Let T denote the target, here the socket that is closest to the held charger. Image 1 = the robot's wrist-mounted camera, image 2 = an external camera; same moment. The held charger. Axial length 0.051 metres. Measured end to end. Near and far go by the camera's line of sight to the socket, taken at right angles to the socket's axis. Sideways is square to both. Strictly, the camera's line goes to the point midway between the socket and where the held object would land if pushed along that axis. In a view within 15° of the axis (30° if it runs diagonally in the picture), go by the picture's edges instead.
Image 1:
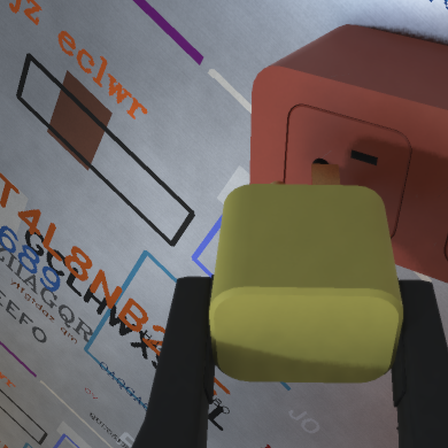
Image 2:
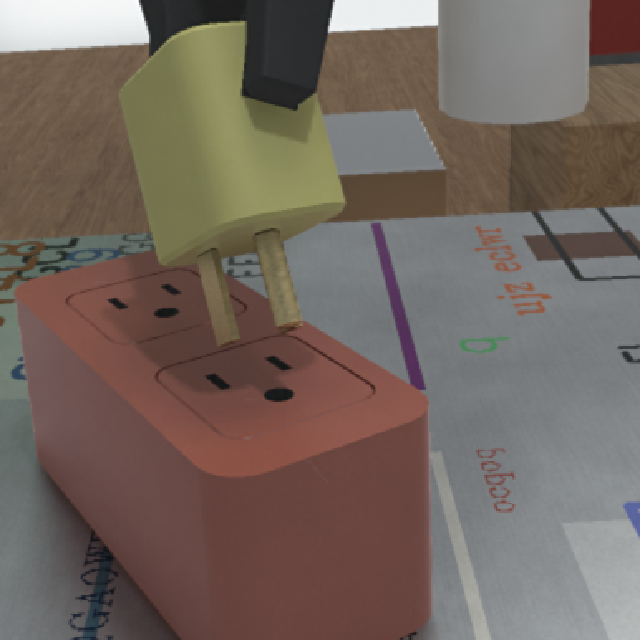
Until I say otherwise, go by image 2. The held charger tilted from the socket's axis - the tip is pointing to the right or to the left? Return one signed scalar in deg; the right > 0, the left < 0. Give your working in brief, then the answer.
Tip at (273, 332)
50 mm back along its center line: (205, 62)
If it were straight, that would be at (255, 45)
The difference has a component of 52.9 px to the left
At about 5.92 px/mm, that's 52.9 / 5.92 = 8.9 mm
Its tail end leans asin(8.9 / 50) = 10° that way, so its tip points to the right
So: 10
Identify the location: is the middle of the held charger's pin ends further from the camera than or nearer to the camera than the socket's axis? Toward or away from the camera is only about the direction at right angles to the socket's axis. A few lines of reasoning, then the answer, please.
Image 2: tip at (273, 332), socket at (262, 382)
Image 1: tip at (302, 188), socket at (342, 174)
Let g be the gap along the axis, d the offset away from image 2's camera, and s the offset to the right in image 2
s ≈ 2.6 mm
In image 2 it looks 8.4 mm out along the axis: 0.89 g + 0.45 d = 8.4
In image 1 it looks -4.2 mm across the axis (down is positive): 0.99 d + 0.11 s = -4.2
Solving: g = 11.7 mm, d = -4.5 mm
So: nearer
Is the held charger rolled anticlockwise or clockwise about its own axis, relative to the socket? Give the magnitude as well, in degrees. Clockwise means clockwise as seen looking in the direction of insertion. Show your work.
Across its tip, its midline runs from (238, 340) to (308, 325)
Matched to the socket, that would run from (237, 340) to (309, 325)
So it's rolled about 2° anticlockwise
So: anticlockwise, 2°
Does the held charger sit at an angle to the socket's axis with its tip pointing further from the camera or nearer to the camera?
nearer
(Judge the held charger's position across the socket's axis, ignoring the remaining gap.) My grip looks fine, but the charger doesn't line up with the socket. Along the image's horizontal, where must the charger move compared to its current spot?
To the left of it.
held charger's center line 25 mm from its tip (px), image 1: (303, 253)
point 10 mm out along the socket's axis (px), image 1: (324, 191)
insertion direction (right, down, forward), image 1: [0.49, -0.54, 0.69]
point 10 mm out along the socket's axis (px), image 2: (258, 331)
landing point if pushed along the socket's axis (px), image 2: (277, 393)
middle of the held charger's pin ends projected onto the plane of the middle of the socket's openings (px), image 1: (323, 169)
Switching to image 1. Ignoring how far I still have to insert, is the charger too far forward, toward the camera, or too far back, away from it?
It's too far back.
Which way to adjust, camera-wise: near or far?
Near.
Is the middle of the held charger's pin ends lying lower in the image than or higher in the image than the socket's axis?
higher
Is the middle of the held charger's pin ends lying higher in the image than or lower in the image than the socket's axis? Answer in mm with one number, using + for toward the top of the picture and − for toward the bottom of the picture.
4.1
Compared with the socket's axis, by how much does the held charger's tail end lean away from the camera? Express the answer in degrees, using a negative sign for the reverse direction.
-15
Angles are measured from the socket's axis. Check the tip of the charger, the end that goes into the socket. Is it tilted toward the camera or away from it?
Away from it
